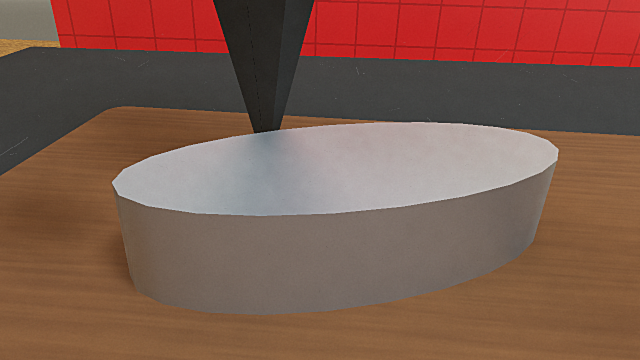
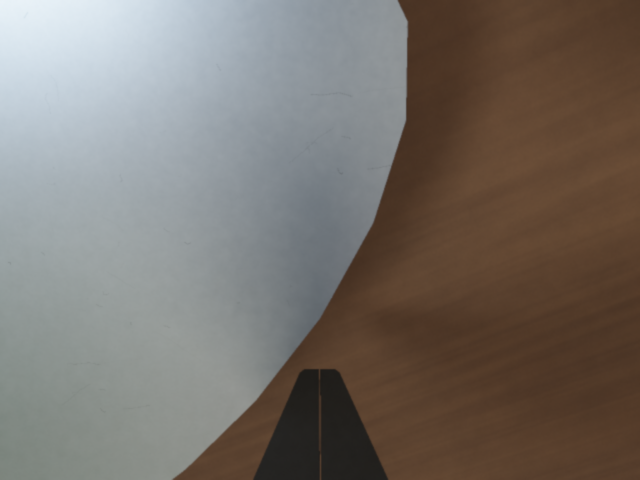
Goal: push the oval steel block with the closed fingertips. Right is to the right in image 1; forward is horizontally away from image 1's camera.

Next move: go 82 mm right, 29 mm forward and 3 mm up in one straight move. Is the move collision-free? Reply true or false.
true
